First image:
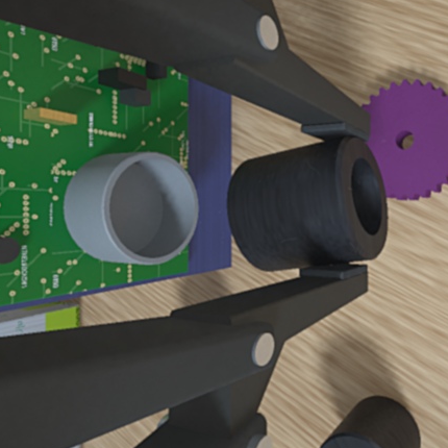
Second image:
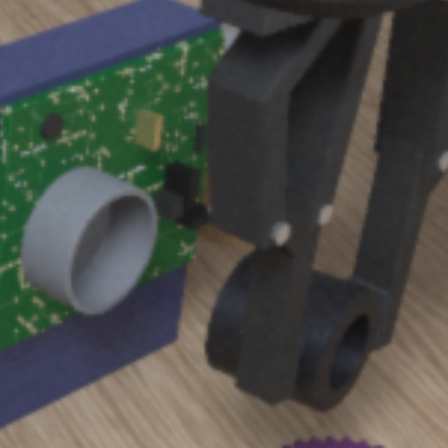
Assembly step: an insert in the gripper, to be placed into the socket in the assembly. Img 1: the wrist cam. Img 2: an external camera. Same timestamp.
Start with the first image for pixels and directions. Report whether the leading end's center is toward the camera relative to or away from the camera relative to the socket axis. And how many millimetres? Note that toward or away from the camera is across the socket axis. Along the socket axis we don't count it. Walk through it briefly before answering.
The first image: leading end at (266, 214), socket at (157, 208)
The second image: leading end at (238, 310), socket at (112, 252)
Let g be the gap along the axis, d the offset away from the first image's camera, and s the offset downward in the first image
s ≈ 1.5 mm
In the first image it looks 26.5 mm out along the axis: 0.66 g + 0.75 d - 0.01 s = 26.5
In the second image it looks -0.9 mm across the axis (down is positive): 0.84 d + 0.55 s = -0.9
Solving: g = 42.5 mm, d = -2.1 mm
Final answer: Toward, 2.1 mm
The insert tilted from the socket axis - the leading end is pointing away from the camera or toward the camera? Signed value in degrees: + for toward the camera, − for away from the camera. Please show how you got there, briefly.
If it were straight, the insert would be seen about 55° from end-on
It's seen about 55° from end-on
Its tail end leans 55 - 55 = 0°
Final answer: 0
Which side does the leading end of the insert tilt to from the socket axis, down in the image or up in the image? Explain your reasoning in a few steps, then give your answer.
Leading end at (266, 214)
20 mm back along its center line: (331, 202)
If it were straight, that would be at (332, 215)
The difference has a component of 12.5 px up in the image
At about 3.92 px/mm, that's 12.5 / 3.92 = 3.2 mm
Its tail end leans asin(3.2 / 20) = 9° that way, so its leading end points down in the image
Final answer: Down
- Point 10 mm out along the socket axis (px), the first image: (181, 208)
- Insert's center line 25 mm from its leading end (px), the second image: (330, 345)
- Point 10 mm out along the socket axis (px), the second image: (141, 266)
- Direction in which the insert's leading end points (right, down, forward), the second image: [-0.78, -0.39, 0.50]
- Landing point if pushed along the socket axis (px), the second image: (109, 247)
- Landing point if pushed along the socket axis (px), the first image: (151, 213)
